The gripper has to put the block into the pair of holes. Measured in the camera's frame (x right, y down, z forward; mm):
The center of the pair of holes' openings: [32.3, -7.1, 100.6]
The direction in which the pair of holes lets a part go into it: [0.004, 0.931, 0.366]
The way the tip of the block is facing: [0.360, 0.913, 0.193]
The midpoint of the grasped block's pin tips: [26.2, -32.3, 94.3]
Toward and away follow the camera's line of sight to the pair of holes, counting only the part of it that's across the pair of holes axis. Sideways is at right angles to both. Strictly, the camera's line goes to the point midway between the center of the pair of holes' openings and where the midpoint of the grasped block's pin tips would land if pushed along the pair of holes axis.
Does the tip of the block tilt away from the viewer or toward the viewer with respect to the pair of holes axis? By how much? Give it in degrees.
toward, 2.9 degrees

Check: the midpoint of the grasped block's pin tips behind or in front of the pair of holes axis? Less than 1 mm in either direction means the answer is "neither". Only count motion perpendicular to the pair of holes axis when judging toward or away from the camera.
behind

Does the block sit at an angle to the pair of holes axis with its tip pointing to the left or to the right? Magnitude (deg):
right, 22.7 degrees

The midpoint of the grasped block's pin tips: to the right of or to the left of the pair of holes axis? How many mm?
left, 7 mm
